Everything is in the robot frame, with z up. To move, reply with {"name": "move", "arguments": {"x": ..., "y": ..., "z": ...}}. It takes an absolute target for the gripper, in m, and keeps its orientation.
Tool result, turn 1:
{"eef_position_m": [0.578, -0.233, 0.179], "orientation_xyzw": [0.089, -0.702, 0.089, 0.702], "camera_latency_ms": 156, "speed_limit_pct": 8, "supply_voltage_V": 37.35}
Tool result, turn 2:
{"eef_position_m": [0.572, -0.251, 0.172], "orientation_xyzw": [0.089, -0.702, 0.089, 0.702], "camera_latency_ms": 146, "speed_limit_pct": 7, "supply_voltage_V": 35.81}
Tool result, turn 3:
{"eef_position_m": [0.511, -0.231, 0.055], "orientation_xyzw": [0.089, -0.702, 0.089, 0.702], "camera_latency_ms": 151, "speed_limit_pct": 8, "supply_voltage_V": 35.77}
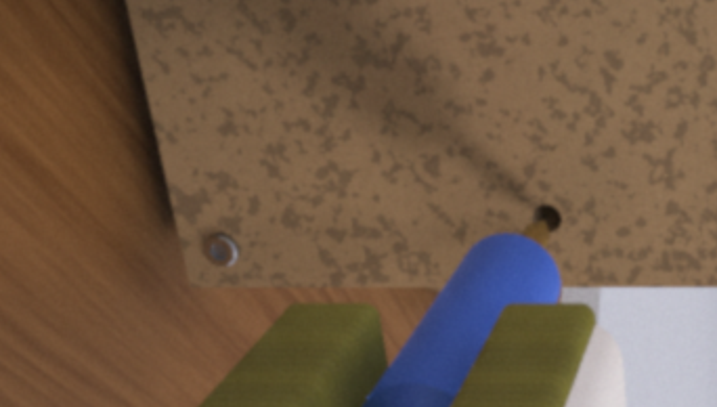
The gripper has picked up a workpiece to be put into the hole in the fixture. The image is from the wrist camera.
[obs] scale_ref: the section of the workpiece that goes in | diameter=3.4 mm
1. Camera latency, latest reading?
151 ms

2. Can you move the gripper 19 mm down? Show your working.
Now at [0.511, -0.231, 0.055]
Move by [0.000, 0.000, -0.019]
x: 0.511 + 0.000 = 0.511
y: -0.231 + 0.000 = -0.231
z: 0.055 - 0.019 = 0.036
=> {"name": "move", "arguments": {"x": 0.511, "y": -0.231, "z": 0.036}}
